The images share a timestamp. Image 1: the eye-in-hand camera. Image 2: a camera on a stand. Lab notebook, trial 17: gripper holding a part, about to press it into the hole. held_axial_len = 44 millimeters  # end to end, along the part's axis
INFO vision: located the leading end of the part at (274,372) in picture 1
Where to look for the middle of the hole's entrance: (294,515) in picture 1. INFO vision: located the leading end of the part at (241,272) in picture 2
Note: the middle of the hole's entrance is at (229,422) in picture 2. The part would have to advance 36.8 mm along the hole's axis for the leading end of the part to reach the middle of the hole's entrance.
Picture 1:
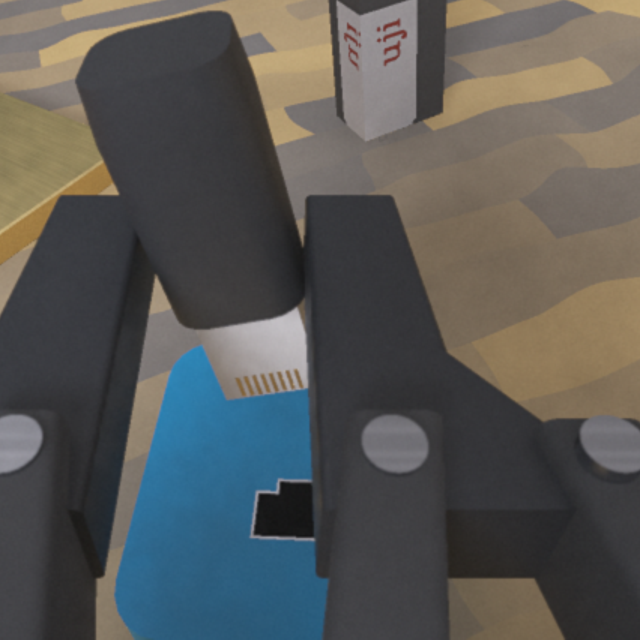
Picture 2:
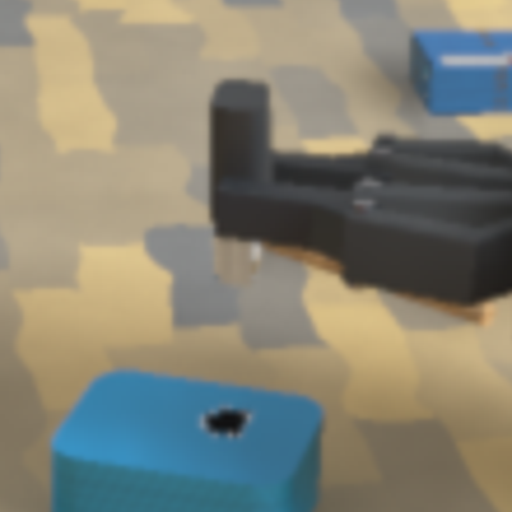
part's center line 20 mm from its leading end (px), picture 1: (230,253)
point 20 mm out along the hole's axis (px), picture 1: (279,442)
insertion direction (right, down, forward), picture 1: [0.12, 0.75, 0.65]
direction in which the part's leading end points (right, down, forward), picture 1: [0.23, 0.75, 0.62]
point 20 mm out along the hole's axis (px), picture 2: (232,342)
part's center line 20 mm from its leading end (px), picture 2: (240,193)
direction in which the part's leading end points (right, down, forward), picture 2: [-0.01, 0.87, 0.48]
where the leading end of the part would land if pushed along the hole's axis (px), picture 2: (235,420)
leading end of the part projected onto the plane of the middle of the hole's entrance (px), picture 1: (301,522)
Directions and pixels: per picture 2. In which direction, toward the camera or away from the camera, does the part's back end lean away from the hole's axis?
toward
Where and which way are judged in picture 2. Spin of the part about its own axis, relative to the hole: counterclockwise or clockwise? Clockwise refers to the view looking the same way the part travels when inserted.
counterclockwise
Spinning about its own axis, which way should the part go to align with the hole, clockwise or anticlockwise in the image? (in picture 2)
It should go clockwise.
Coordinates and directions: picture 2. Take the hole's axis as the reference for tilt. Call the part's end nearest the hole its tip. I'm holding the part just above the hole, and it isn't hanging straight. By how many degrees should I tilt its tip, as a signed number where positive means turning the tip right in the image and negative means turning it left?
-2°
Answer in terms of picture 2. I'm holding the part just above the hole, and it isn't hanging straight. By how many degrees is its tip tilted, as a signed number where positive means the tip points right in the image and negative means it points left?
2°
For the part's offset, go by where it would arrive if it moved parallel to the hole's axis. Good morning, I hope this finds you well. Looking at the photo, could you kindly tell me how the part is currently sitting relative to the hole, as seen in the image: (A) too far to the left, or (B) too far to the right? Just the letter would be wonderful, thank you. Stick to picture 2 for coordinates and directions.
B
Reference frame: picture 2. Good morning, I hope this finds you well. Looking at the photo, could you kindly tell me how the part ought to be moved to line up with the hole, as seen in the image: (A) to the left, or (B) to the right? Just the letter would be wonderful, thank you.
A
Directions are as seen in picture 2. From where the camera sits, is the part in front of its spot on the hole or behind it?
behind
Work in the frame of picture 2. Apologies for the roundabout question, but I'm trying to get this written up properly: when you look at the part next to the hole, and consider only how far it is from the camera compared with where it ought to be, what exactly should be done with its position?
Move it closer to the camera
